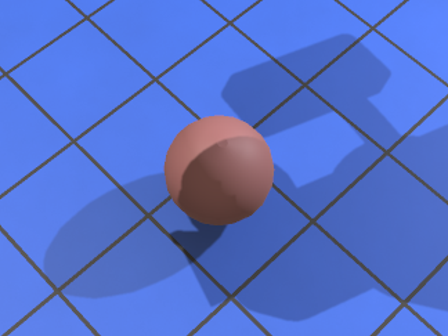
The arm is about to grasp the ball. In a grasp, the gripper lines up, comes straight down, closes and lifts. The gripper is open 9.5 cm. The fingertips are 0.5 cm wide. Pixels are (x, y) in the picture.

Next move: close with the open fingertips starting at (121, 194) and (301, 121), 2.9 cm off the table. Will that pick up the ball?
Yes
